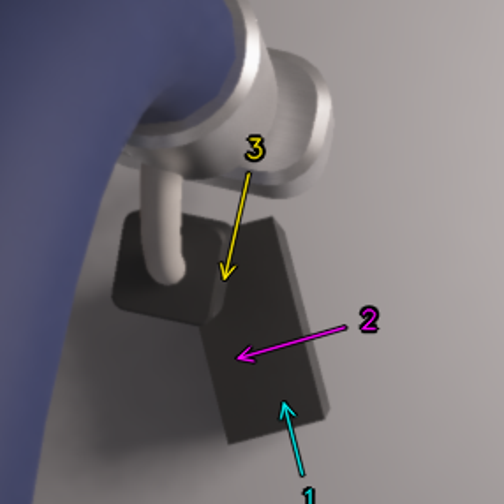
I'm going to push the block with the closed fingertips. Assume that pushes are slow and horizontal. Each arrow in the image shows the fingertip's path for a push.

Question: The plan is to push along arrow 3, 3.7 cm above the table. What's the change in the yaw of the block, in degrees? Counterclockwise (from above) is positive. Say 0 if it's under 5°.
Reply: 9
